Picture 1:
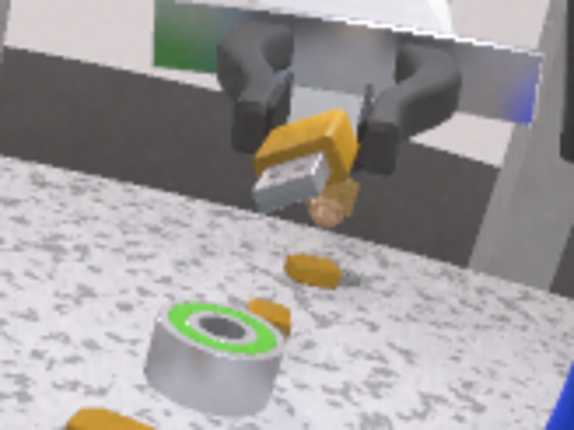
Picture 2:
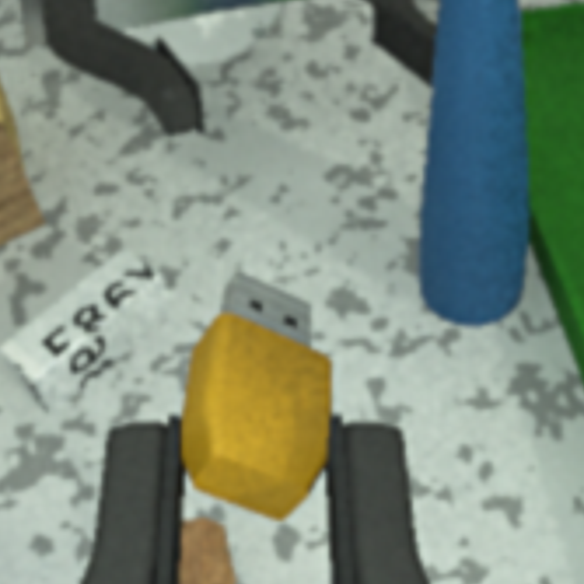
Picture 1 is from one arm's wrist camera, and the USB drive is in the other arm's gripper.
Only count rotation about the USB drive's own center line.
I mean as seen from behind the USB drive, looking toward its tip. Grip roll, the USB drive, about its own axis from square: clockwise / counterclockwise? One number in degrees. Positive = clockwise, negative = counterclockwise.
28
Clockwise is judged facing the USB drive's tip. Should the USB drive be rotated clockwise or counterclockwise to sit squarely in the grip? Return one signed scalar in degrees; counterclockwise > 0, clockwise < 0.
-28
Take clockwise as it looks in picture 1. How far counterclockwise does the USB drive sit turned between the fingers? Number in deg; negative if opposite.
28
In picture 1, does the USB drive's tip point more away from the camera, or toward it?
Toward
